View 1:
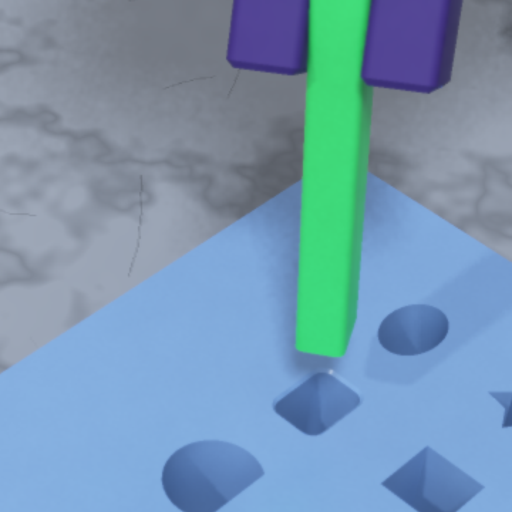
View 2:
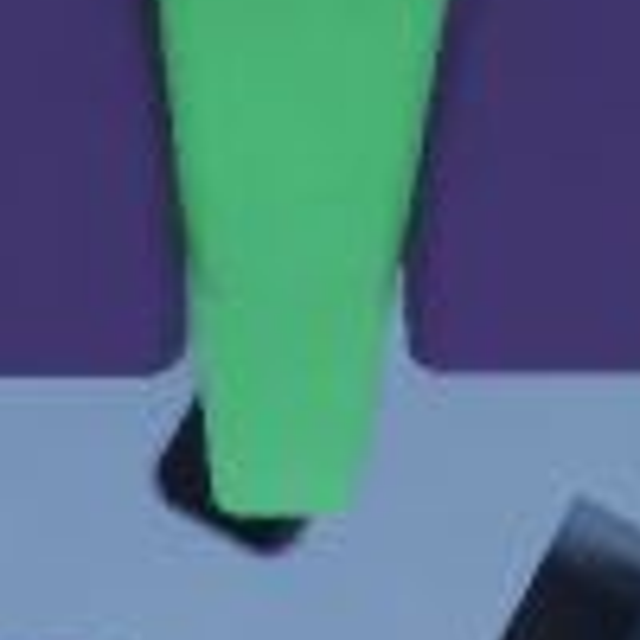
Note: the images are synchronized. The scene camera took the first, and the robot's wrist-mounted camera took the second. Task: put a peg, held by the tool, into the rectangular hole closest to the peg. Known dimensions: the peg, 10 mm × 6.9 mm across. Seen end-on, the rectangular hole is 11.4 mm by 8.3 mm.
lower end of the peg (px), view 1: (326, 331)
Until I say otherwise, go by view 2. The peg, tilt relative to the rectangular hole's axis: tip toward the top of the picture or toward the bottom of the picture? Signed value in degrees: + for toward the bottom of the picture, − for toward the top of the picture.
+4
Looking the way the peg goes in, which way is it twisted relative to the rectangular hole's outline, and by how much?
Counterclockwise, 29°
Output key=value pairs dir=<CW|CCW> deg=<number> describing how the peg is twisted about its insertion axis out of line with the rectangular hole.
dir=CCW deg=29
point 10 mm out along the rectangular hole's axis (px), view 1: (326, 352)
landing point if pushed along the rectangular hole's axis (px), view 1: (314, 404)
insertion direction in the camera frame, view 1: [-0.04, 0.69, 0.73]
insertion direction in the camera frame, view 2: [-0.11, 0.27, 0.96]
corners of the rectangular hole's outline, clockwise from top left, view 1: (270, 405), (322, 366), (365, 397), (313, 437)
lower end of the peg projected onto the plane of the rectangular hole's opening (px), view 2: (258, 445)
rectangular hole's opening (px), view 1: (318, 401)
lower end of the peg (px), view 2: (285, 409)
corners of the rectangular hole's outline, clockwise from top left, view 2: (248, 298), (385, 375), (282, 563), (143, 485)
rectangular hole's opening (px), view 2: (265, 430)
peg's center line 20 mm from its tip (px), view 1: (333, 211)
